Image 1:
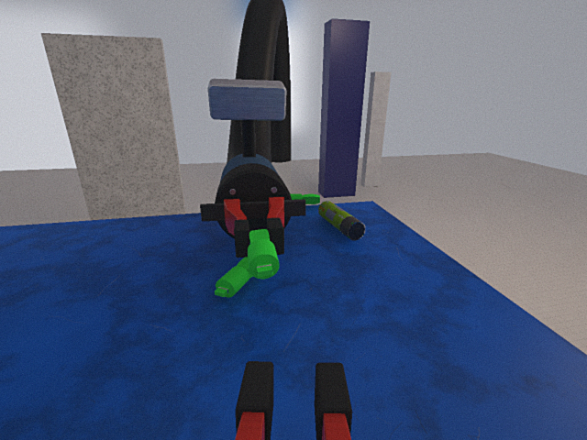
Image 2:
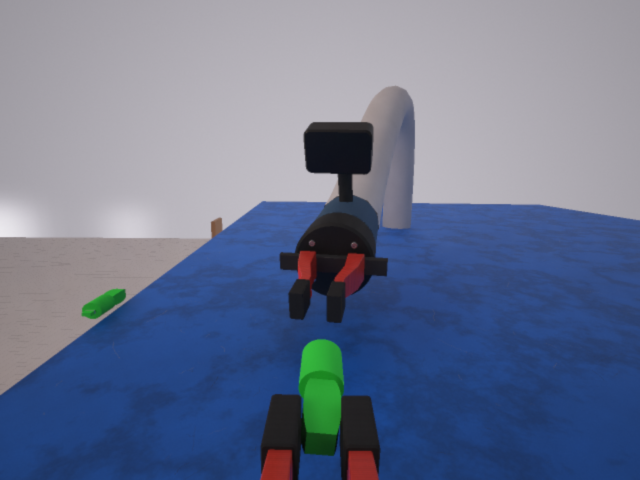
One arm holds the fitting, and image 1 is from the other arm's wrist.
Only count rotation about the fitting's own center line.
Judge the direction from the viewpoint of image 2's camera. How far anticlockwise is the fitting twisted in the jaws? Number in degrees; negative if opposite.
-5
